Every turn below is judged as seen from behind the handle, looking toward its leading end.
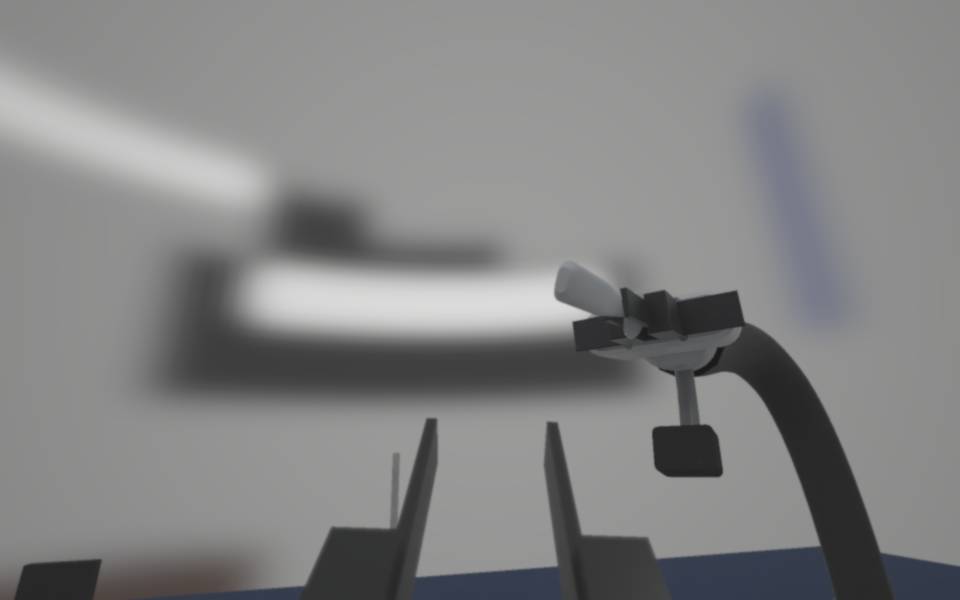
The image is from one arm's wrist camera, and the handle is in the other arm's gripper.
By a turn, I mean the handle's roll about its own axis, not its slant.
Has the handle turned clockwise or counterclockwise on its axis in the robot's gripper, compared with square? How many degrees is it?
counterclockwise, 23°
